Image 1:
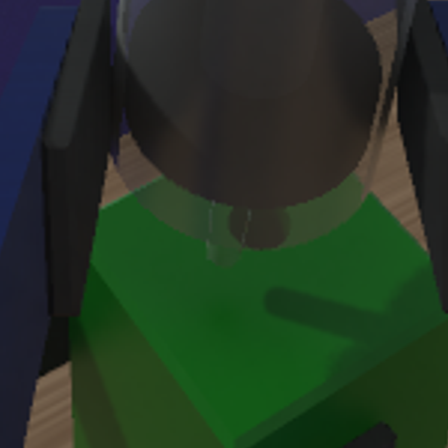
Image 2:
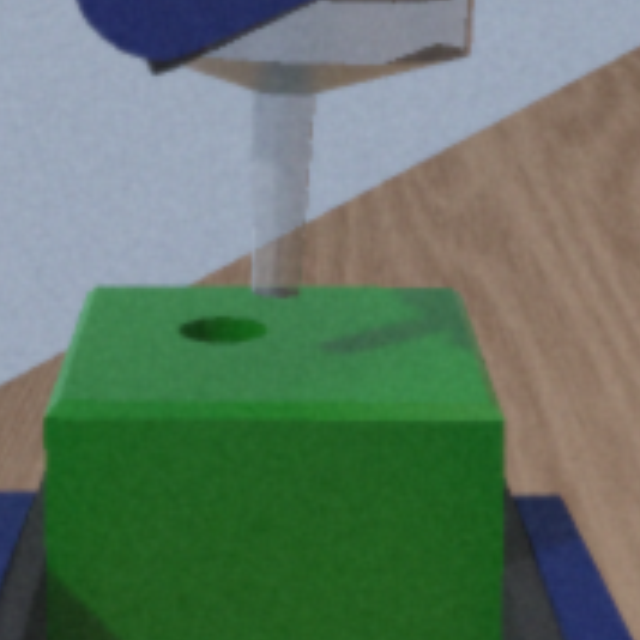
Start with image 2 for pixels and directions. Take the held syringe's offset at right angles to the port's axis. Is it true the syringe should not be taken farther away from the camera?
No
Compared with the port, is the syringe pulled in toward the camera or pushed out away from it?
Pulled in
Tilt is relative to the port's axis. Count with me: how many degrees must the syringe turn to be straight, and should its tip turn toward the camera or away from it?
3 degrees, away from the camera.
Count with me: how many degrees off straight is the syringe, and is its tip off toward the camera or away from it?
3 degrees, toward the camera.
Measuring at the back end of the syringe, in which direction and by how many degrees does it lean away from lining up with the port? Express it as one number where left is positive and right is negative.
-2°
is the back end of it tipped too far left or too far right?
right
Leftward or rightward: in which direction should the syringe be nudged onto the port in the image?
Leftward
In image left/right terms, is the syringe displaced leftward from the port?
No
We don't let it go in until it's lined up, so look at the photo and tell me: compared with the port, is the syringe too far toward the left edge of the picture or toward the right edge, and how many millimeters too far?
Toward the right edge, 3.5 mm
